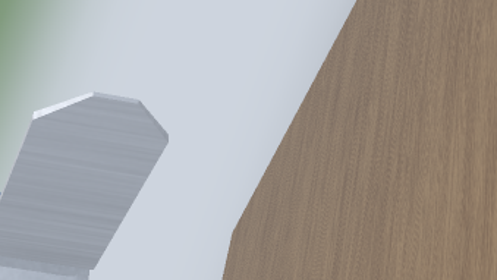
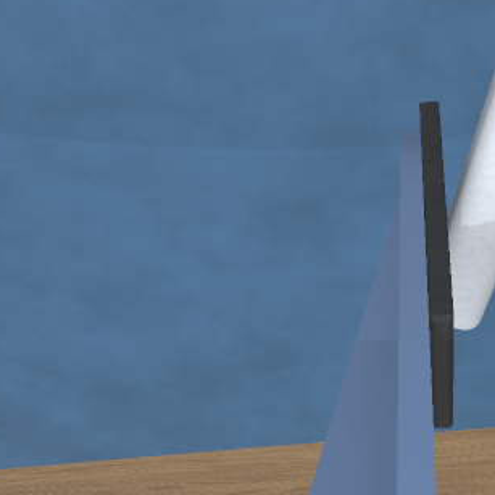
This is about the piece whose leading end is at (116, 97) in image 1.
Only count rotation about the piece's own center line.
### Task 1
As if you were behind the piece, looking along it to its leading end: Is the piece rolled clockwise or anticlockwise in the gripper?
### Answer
Clockwise
